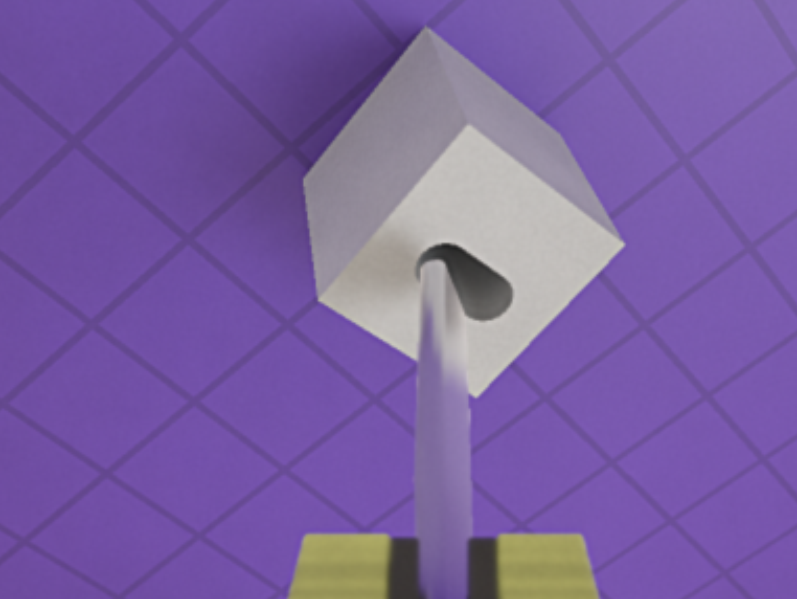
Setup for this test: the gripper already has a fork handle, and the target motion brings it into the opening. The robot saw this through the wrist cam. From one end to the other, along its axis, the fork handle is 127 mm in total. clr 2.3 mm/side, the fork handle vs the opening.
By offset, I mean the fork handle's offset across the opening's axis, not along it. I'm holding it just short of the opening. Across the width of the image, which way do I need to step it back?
To the right.

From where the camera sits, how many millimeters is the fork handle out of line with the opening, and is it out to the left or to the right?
2.7 mm, to the left

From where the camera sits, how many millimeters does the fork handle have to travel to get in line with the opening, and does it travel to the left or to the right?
2.7 mm, to the right

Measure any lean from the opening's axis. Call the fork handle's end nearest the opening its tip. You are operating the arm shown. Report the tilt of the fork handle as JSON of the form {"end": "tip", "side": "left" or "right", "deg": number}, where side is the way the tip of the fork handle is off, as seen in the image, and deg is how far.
{"end": "tip", "side": "right", "deg": 8.9}

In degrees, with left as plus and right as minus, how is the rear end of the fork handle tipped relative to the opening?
+8.9°

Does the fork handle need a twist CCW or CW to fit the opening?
It needs a 30.1° twist CCW.

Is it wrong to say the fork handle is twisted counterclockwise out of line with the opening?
Yes

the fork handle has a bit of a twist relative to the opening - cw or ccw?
cw

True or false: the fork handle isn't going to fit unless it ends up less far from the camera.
False
